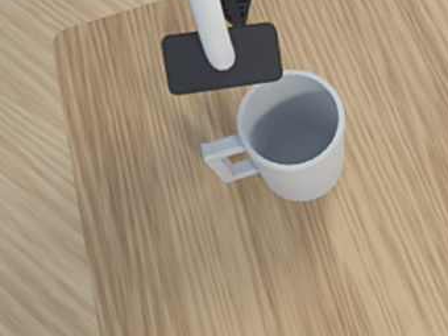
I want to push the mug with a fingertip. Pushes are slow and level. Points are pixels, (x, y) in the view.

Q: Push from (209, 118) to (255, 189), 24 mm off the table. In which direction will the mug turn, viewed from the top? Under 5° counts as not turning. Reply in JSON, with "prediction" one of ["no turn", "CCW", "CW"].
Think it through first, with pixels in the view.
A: In the view, it goes mostly down.
The center of mass is at (289, 146). Projected to the push's height, it's at (291, 153).
The push's line passes left of the center of mass.
Pushing down, left of the center of mass, turns it counterclockwise.
Answer: {"prediction": "CCW"}
